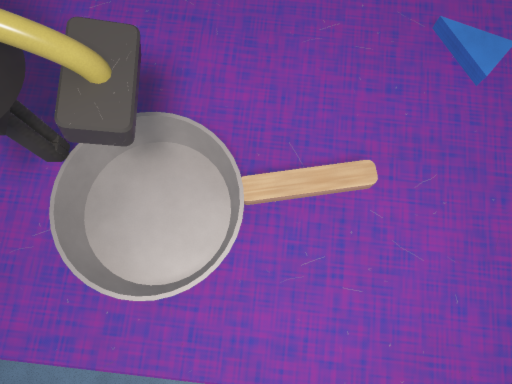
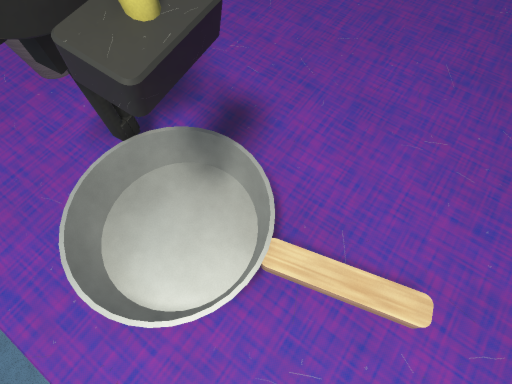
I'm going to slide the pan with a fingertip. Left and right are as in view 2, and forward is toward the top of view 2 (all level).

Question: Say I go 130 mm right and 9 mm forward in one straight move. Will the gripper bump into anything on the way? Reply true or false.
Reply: true
